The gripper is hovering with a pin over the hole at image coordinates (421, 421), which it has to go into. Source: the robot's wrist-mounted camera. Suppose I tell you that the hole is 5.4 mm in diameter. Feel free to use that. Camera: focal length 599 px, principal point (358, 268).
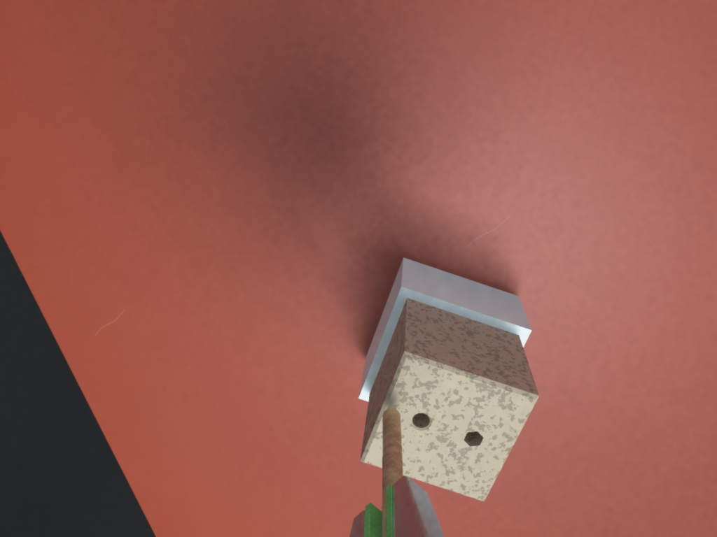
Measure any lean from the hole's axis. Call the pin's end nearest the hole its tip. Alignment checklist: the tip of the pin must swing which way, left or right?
right

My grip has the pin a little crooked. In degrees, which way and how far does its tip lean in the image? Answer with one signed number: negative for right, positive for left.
3°

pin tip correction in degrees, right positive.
3

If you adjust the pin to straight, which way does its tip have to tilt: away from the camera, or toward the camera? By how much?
Toward the camera, 3 degrees

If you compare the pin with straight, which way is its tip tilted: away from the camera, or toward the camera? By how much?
Away from the camera, 3 degrees

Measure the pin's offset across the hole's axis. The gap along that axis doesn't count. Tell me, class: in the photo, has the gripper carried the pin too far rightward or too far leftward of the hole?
It has carried it too far leftward.

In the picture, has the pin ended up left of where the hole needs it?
Yes

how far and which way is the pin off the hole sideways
9.1 mm left

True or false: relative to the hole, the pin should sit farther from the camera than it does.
True
